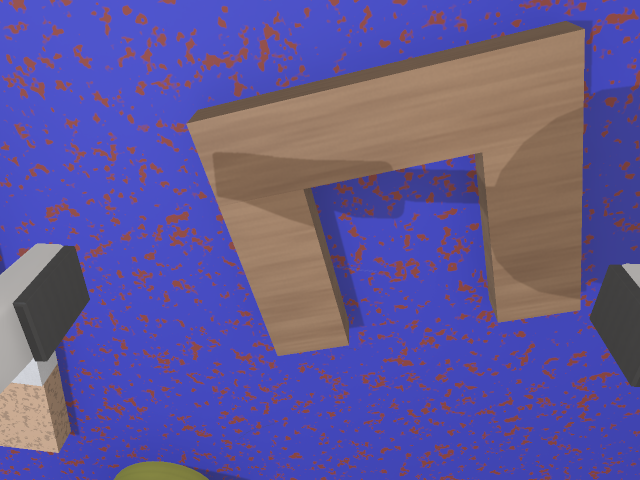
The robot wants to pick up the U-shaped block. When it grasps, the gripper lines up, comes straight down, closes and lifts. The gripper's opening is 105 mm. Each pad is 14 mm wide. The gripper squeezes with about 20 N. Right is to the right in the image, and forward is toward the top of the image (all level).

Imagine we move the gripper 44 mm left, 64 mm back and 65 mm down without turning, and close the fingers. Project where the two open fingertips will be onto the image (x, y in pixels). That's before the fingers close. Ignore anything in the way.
[88, 308] and [360, 318]

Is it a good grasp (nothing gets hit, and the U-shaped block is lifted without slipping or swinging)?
Yes
